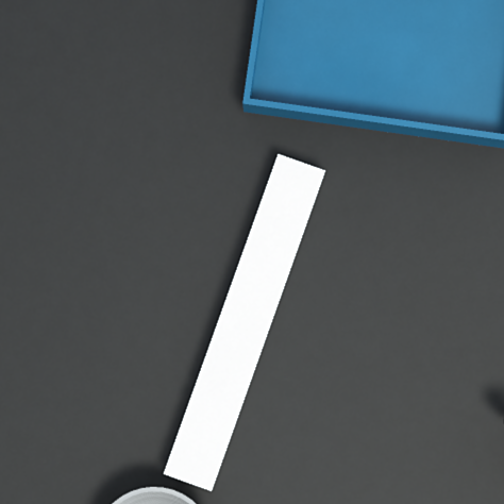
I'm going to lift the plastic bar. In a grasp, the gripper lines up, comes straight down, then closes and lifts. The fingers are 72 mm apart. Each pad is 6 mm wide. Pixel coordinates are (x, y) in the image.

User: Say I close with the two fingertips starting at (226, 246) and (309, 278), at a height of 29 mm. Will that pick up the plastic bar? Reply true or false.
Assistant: false
